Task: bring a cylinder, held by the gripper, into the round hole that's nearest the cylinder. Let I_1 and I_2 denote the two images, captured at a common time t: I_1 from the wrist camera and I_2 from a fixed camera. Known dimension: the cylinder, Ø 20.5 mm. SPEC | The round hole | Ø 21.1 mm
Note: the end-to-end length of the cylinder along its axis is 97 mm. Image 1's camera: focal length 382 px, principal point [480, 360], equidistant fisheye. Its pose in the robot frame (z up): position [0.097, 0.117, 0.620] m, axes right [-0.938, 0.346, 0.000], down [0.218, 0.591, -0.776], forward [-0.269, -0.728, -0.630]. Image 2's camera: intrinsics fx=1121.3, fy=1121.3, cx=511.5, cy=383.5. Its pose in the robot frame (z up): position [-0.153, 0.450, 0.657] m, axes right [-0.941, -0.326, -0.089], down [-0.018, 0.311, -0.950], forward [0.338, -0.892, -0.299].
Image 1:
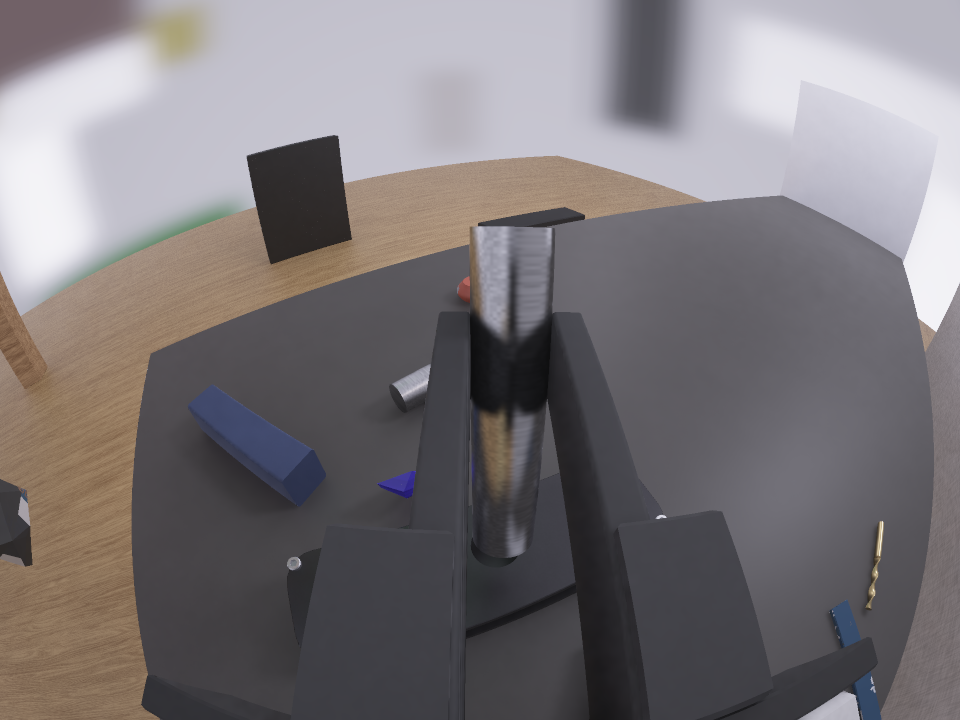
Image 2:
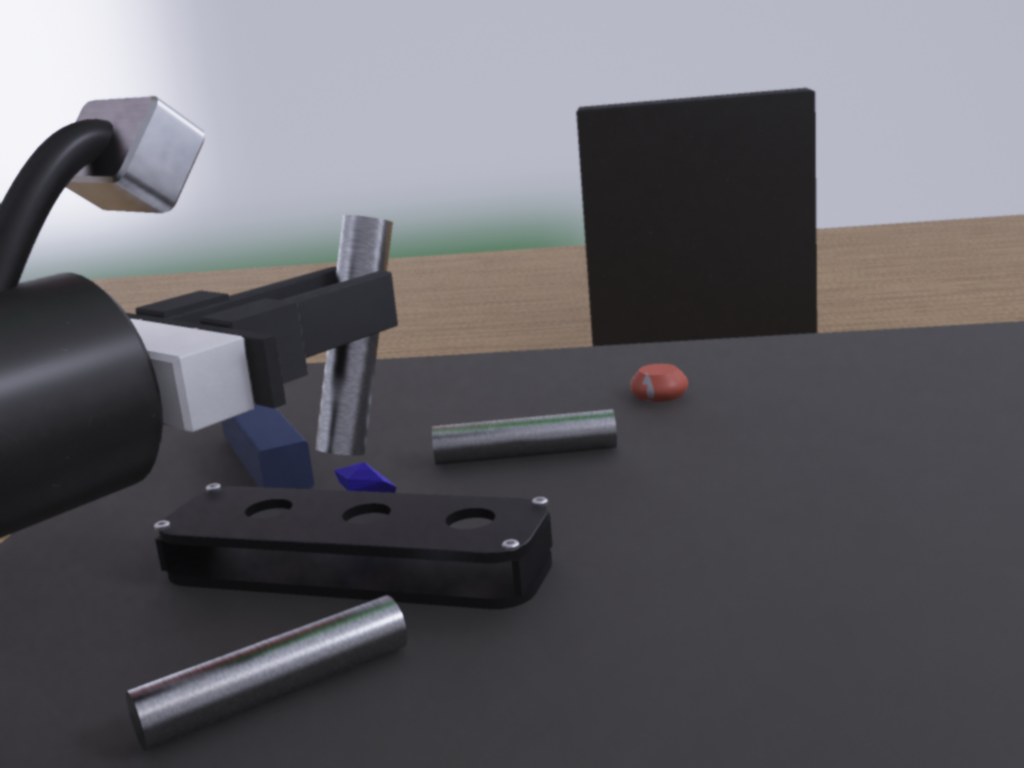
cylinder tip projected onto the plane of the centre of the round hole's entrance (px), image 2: [350, 522]

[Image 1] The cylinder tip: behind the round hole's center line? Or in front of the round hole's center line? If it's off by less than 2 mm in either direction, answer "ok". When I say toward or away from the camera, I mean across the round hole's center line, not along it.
in front
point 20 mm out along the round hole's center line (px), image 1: [497, 524]
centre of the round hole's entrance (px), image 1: [495, 544]

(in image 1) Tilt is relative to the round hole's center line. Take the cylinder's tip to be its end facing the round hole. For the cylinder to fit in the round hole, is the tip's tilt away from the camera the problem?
No

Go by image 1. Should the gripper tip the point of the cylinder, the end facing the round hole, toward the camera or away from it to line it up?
Away from it
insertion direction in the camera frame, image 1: [0.00, 0.78, 0.63]

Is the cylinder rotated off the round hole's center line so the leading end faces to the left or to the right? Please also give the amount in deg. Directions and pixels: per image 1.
right, 2 deg

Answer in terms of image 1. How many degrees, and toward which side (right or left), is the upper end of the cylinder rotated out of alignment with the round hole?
2° to the left
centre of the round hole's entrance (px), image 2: [366, 513]
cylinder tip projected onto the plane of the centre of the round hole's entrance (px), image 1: [499, 567]
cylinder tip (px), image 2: [339, 451]
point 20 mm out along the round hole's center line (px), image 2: [360, 470]
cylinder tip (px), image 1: [502, 535]
